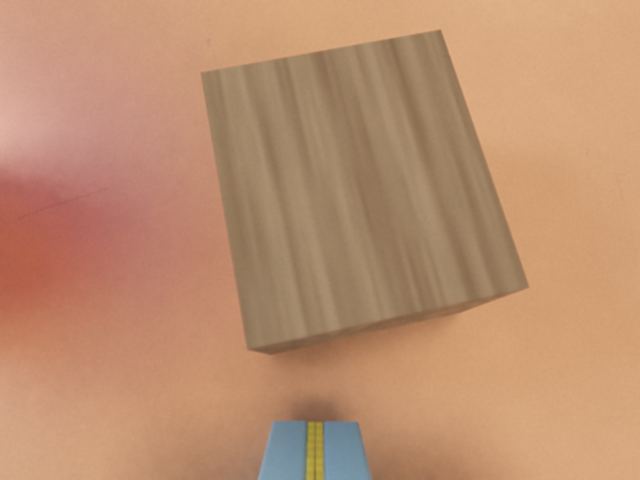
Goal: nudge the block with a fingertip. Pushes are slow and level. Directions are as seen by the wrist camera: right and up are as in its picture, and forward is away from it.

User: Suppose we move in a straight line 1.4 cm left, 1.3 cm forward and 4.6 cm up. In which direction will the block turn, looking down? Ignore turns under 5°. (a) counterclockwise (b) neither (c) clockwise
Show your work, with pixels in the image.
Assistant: The push goes from (315, 465) to (259, 255).
In the image, it goes mostly up.
The center of mass is at (347, 208). Projected to the push's height, it's at (345, 215).
The push's line passes left of the center of mass.
Pushing up, left of the center of mass, turns it clockwise.
Answer: c
